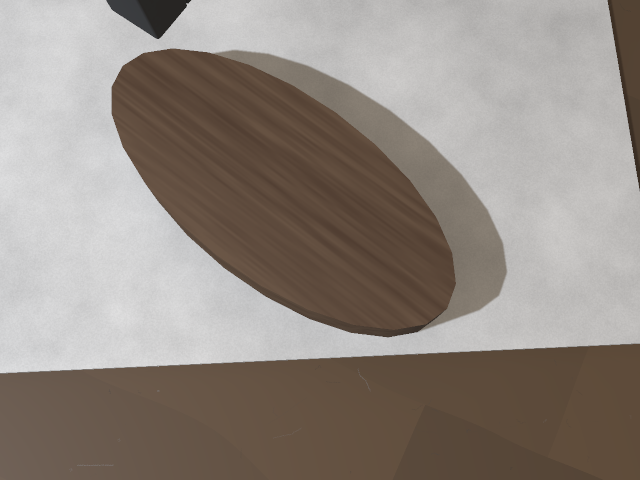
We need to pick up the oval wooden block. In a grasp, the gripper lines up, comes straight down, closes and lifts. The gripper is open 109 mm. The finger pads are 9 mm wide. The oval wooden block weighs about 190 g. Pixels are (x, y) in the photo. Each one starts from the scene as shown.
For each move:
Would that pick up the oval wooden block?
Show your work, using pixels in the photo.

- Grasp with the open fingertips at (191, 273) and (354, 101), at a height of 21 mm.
Way in: clear.
The fingers overlap it by 6 mm from their tips.
Width at the pads: 83 mm
Once gripped, the pads press on it head-on.
Weight: about 190 g
Center of mass: (279, 191), 1 mm horizontally from the middle of where it's gripped
The pads can hold that.
Answer: Yes

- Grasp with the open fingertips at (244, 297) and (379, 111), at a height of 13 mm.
Way in: clear.
The fingers overlap it by 13 mm from their tips.
Width at the pads: 82 mm
Once gripped, the pads press on it head-on.
Weight: about 190 g
Center of mass: (279, 191), 16 mm horizontally from the middle of where it's gripped
The pads can hold that.
Answer: Yes

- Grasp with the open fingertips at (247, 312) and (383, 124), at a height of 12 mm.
Way in: clear.
The fingers overlap it by 14 mm from their tips.
Width at the pads: 81 mm
Once gripped, the pads press on it head-on.
Weight: about 190 g
Center of mass: (279, 191), 21 mm horizontally from the middle of where it's gripped
The pads can hold that.
Answer: Yes

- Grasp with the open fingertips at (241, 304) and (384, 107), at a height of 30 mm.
Way in: clear.
Between the pads: nothing. They close 4 mm short of it.
Answer: No

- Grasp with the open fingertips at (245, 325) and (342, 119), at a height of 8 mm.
Way in: clear.
The fingers overlap it by 19 mm from their tips.
Width at the pads: 87 mm
Once gripped, the pads press on it about 10° from head-on.
Weight: about 190 g
Center of mass: (279, 191), 12 mm horizontally from the middle of where it's gripped
The pads can hold that.
Answer: Yes
